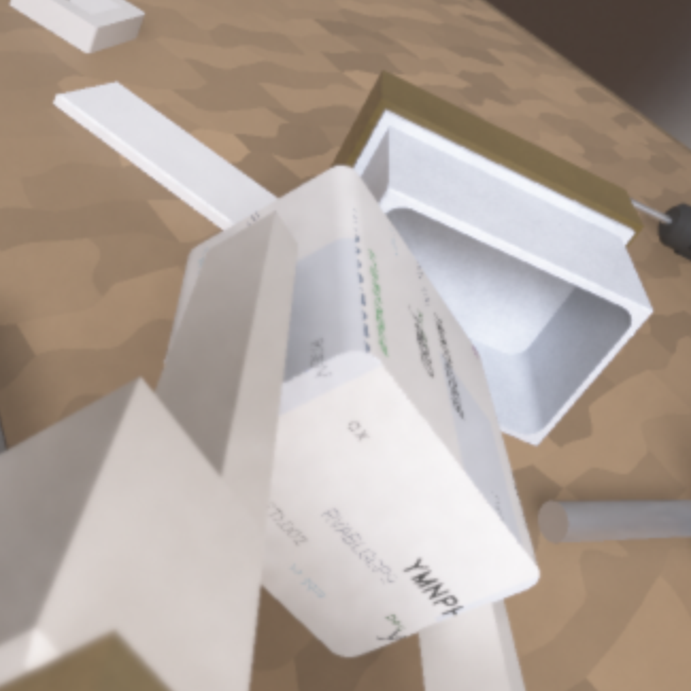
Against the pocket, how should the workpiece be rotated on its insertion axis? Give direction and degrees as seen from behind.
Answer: Anticlockwise 32.2°
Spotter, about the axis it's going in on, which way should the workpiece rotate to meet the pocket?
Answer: Counterclockwise
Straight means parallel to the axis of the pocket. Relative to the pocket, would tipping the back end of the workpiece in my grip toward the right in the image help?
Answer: No
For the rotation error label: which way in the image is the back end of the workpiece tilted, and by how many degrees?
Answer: Right, 4.8°
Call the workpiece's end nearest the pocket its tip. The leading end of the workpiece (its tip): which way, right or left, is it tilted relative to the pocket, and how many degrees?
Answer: Left, 4.8°
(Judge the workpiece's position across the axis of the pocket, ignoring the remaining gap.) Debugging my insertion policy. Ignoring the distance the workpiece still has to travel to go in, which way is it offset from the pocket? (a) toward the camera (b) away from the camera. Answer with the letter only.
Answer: a
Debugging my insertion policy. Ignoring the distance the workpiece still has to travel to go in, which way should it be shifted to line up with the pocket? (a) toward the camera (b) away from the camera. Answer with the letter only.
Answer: b
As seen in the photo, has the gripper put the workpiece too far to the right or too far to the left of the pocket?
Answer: It has put it too far to the left.
